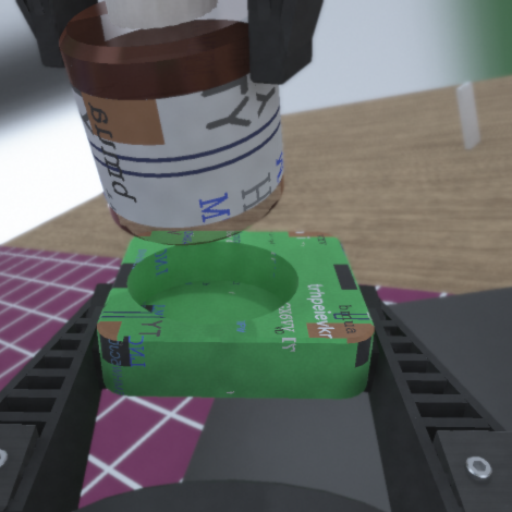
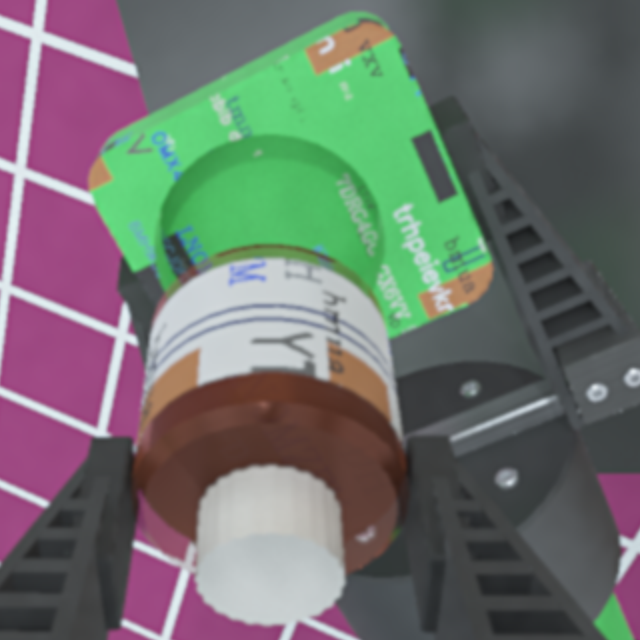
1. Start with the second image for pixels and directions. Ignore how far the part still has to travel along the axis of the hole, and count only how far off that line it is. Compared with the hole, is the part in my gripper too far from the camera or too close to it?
It's too far from the camera.

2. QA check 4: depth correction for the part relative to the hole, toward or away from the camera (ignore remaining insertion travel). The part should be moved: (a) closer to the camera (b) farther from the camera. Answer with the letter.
a

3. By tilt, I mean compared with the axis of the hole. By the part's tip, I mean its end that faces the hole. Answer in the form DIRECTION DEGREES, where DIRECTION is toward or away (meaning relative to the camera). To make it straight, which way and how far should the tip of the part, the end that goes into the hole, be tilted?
away 15

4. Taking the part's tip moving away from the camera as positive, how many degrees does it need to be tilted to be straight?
15°

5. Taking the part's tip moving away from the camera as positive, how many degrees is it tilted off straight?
-15°
